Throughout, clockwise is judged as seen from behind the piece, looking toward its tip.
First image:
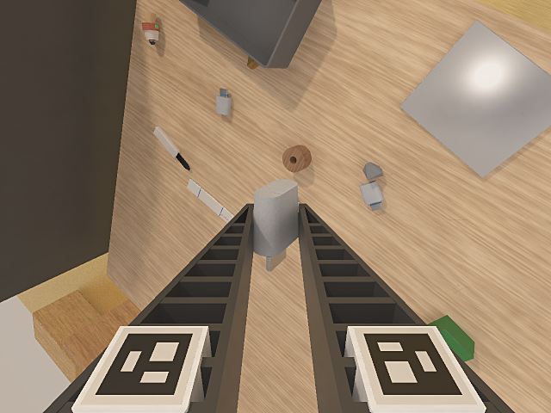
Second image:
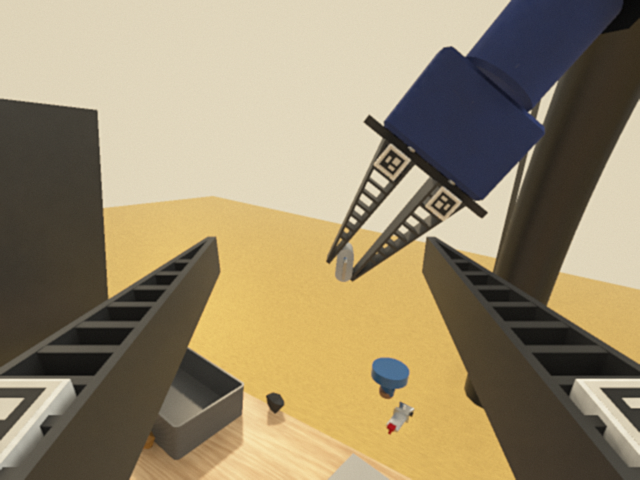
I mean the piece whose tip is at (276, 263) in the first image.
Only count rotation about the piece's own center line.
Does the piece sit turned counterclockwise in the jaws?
No
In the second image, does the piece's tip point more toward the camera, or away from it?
Toward
